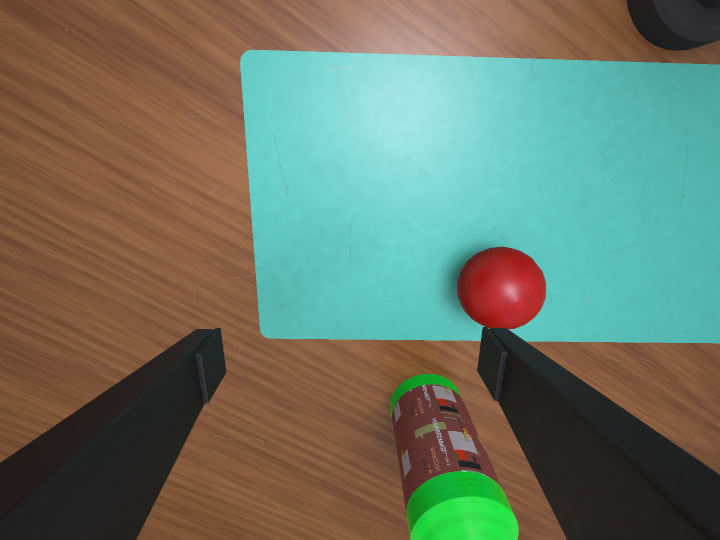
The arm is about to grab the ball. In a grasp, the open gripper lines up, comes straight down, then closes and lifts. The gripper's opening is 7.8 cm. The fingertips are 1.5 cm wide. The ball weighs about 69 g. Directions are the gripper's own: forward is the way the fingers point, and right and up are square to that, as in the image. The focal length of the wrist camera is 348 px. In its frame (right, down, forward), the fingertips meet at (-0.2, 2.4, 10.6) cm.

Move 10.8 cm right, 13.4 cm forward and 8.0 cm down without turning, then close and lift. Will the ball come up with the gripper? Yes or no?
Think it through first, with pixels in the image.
Open fingertips: (445, 348) and (548, 347)
Their height above the table: 3.8 cm
Way in: clear.
Between the pads: nothing. They close 0.8 cm to the side of it.
Answer: No

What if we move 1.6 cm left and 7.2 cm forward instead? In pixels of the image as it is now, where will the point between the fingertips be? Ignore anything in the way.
(321, 273)

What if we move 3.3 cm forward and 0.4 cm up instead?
(351, 296)

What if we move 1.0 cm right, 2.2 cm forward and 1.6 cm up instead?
(380, 277)
